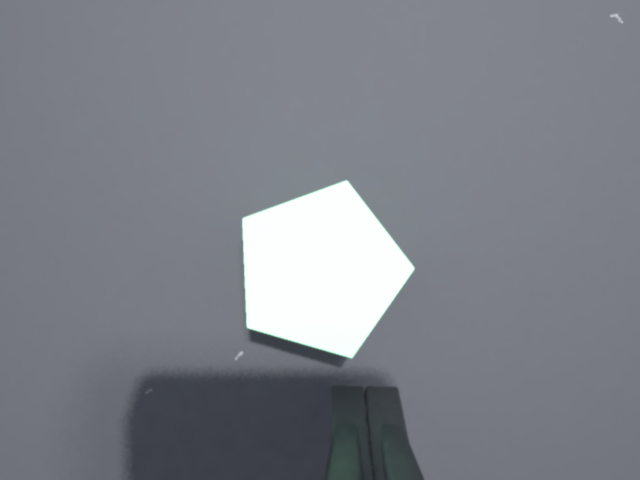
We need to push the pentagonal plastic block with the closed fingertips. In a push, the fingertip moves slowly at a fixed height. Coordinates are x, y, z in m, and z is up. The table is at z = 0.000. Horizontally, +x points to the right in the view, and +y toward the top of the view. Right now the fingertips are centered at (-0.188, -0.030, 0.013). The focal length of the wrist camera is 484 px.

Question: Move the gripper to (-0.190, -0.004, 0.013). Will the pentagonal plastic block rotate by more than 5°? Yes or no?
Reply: Yes
